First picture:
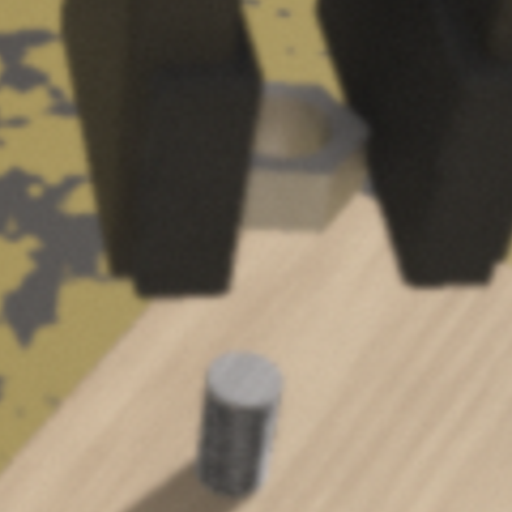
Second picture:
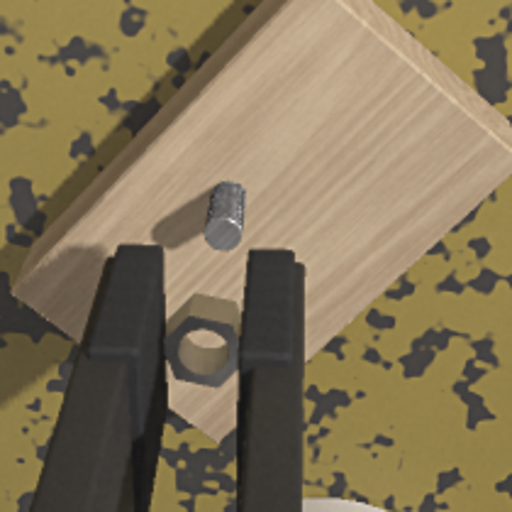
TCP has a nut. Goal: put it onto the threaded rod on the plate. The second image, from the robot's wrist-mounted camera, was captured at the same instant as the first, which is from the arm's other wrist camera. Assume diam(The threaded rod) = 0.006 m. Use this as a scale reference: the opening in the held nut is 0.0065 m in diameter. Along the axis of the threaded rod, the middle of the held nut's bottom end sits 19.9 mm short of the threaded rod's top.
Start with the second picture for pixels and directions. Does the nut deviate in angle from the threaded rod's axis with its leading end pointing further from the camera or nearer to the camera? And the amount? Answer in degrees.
further, 2°
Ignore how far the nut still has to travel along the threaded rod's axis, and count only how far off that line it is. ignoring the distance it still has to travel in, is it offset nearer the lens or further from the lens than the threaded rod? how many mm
further from the lens, 0.9 mm
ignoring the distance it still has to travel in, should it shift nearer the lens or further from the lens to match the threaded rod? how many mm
nearer the lens, 0.9 mm
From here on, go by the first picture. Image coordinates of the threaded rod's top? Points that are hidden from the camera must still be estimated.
x=244, y=377
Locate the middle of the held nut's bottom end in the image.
x=275, y=186
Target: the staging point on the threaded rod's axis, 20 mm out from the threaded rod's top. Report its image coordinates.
x=274, y=176
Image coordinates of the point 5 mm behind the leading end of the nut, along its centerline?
x=281, y=126
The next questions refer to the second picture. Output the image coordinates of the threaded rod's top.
x=222, y=235
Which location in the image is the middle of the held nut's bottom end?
x=208, y=327
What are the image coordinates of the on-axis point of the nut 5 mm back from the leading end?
x=203, y=351
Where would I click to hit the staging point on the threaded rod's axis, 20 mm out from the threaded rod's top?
x=209, y=322
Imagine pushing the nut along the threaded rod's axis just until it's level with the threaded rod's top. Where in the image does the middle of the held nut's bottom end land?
x=222, y=240
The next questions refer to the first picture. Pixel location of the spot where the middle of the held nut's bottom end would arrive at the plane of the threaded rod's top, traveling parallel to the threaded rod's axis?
x=245, y=386
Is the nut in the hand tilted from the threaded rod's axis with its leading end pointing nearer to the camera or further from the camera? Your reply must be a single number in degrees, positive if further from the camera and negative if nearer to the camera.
-2
